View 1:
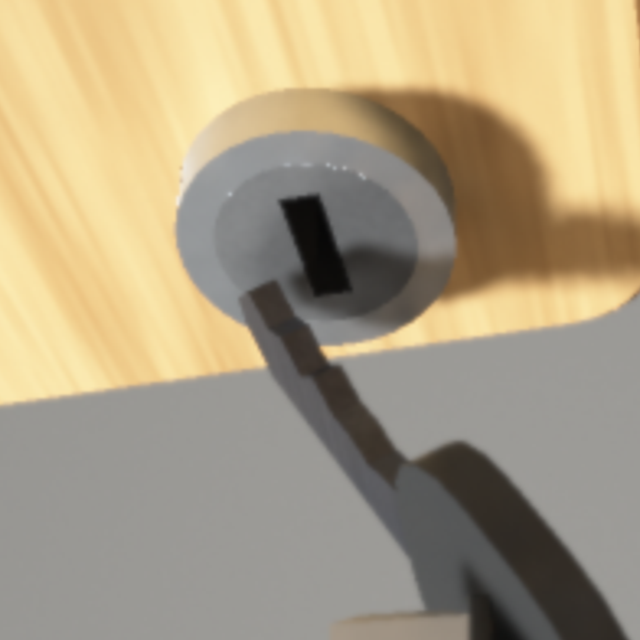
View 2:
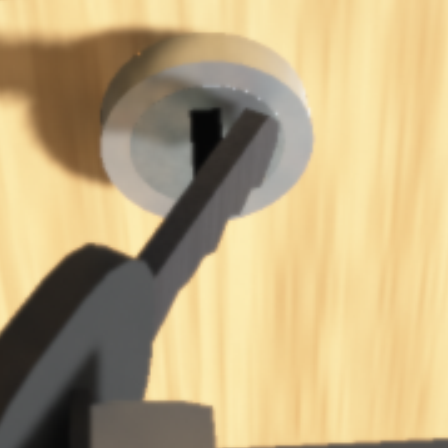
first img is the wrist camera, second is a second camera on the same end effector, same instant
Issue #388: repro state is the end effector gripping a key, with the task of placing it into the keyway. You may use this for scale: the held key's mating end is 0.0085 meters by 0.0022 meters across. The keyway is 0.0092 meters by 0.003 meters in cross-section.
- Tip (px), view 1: [255, 304]
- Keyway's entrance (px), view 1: [316, 246]
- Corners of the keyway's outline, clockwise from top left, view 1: [278, 199], [319, 192], [353, 291], [314, 296]
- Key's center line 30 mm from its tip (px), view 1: [463, 574]
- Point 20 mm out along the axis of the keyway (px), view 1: [306, 459]
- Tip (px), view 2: [266, 129]
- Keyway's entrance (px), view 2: [206, 146]
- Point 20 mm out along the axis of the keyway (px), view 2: [225, 310]
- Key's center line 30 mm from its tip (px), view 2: [104, 361]
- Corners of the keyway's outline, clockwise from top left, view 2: [189, 109], [221, 107], [223, 182], [193, 184]
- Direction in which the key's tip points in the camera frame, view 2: [0.50, -0.52, 0.69]
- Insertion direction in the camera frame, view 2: [0.01, -0.59, 0.81]
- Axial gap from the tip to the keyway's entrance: 2 mm
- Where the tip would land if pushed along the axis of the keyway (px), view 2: [264, 117]
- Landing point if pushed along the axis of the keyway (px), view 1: [257, 288]
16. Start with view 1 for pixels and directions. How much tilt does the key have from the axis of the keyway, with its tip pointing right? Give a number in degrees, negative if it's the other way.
-28
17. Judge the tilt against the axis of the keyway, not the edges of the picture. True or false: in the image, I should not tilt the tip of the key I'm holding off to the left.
True
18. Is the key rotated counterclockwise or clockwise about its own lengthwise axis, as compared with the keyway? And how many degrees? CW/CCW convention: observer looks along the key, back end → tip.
Clockwise, 5 deg
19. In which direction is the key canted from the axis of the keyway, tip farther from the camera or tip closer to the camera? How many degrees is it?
Farther, 9 deg
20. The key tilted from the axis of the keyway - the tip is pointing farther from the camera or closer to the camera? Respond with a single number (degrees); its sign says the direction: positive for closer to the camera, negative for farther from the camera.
-9
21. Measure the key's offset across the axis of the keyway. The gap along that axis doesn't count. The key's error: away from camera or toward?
Away from the camera.
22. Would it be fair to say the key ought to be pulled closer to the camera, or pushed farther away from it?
pulled
